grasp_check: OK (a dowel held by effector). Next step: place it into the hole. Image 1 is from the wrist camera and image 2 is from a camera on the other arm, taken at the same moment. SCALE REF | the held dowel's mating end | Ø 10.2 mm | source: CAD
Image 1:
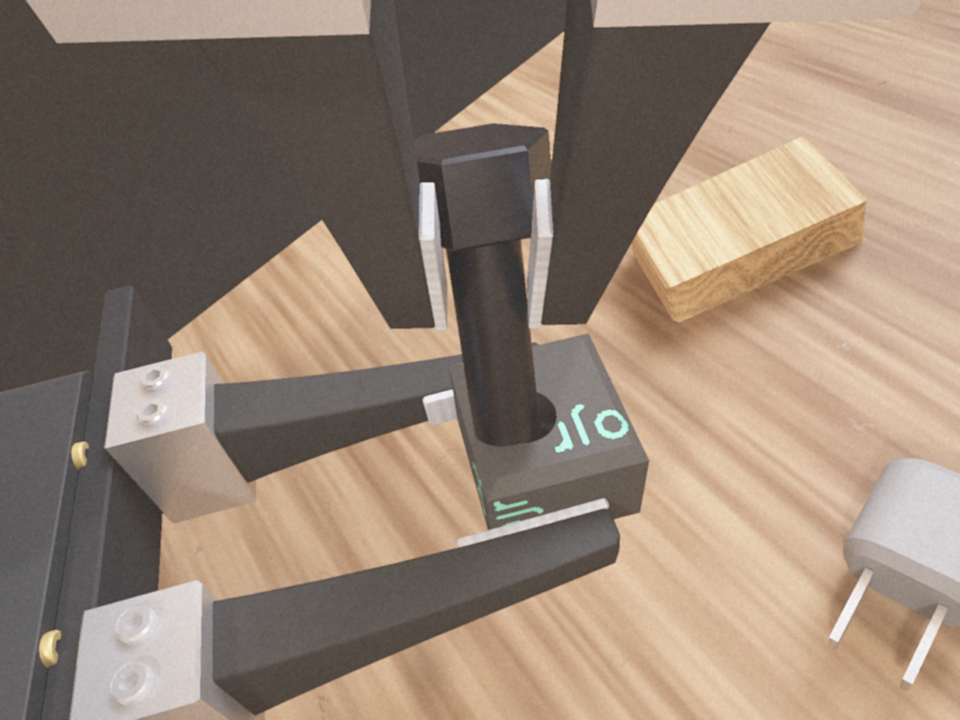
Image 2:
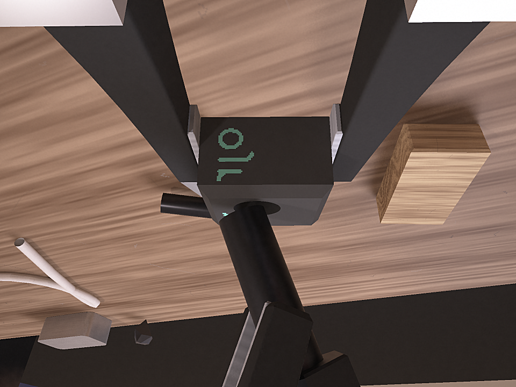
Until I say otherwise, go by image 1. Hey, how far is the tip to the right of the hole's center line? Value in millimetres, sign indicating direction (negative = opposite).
-2.7
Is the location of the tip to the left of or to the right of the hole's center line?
Left
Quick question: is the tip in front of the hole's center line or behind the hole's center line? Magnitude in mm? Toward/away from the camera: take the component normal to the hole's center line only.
3.9 mm in front
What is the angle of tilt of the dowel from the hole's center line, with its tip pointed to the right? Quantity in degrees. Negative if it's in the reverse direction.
3
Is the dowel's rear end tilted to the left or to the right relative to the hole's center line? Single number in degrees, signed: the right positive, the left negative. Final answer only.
-3
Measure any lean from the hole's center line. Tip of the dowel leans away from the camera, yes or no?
No
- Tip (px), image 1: [506, 426]
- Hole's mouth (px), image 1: [523, 415]
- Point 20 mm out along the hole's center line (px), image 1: [518, 328]
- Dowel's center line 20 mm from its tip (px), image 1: [491, 307]
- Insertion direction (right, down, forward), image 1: [0.08, 0.66, 0.75]
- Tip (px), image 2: [241, 215]
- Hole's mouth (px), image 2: [257, 208]
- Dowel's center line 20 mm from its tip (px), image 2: [275, 307]
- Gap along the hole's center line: 2.7 mm
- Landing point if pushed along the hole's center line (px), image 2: [241, 203]
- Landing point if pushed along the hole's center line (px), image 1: [507, 437]
